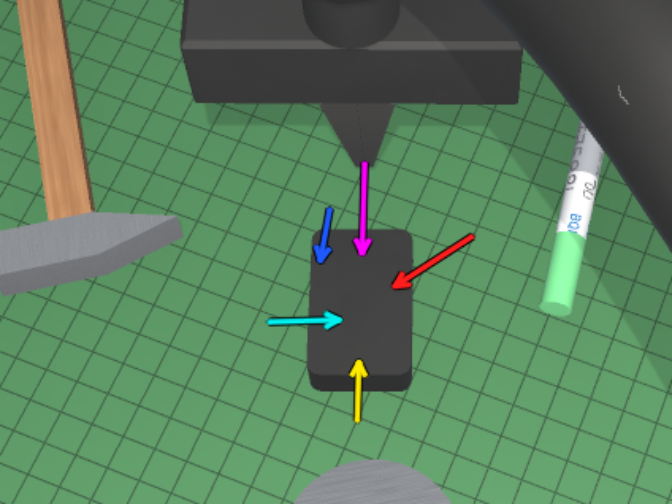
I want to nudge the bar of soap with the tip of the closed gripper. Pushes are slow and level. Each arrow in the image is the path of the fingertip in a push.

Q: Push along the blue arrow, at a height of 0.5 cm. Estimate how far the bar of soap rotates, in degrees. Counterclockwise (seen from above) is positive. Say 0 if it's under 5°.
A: 7
